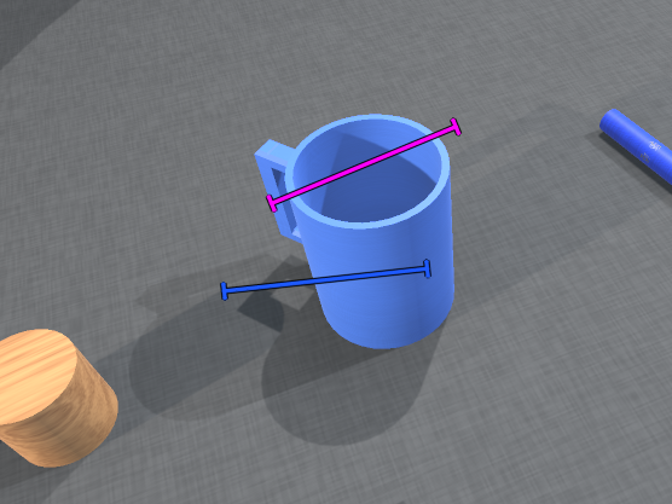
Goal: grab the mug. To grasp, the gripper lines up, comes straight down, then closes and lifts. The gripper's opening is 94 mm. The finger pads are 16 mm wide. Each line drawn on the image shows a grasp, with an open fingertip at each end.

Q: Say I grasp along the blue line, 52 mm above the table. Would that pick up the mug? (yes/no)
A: no
